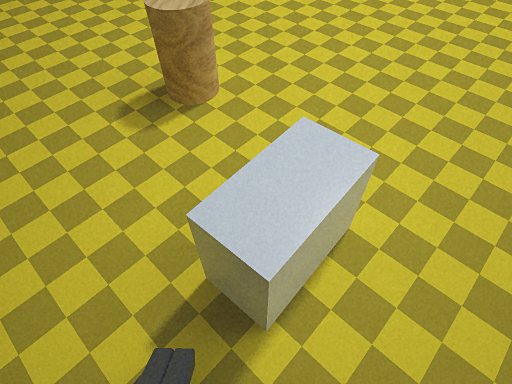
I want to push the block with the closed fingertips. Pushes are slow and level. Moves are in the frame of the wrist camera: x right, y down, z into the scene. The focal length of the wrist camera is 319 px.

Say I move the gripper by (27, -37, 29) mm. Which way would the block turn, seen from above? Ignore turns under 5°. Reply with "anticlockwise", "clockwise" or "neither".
clockwise

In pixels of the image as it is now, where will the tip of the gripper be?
(245, 250)

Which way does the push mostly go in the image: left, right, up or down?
up

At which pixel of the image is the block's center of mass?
(285, 221)

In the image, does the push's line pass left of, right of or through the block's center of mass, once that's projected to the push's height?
Left of it

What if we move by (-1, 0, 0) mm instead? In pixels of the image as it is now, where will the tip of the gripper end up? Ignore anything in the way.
(172, 356)
